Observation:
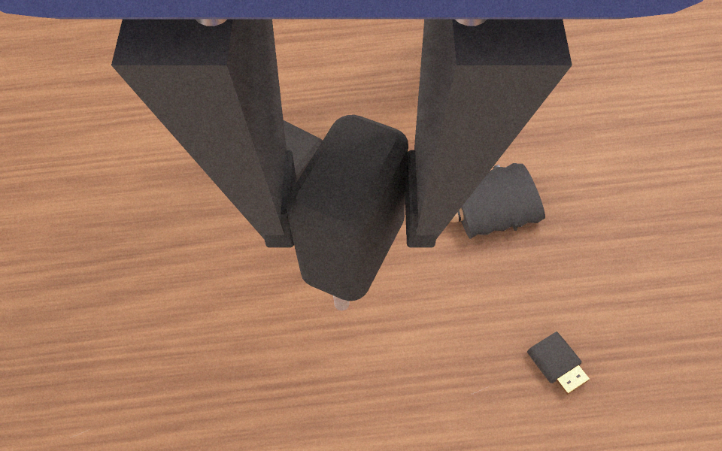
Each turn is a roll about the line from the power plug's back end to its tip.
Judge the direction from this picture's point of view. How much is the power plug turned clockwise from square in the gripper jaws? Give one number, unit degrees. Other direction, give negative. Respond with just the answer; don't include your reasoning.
25

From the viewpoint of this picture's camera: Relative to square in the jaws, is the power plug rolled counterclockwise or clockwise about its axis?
clockwise

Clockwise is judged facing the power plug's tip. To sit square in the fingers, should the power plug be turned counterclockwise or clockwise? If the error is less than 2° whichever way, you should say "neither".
clockwise

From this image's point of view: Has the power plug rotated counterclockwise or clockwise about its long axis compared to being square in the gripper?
clockwise
